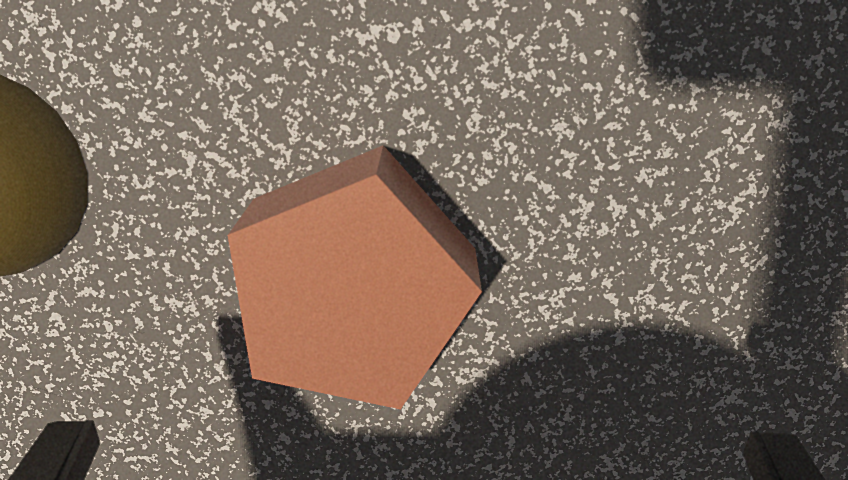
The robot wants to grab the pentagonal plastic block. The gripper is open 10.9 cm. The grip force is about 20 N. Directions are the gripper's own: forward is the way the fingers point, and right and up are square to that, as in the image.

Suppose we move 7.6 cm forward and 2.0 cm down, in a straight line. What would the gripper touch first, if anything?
The table
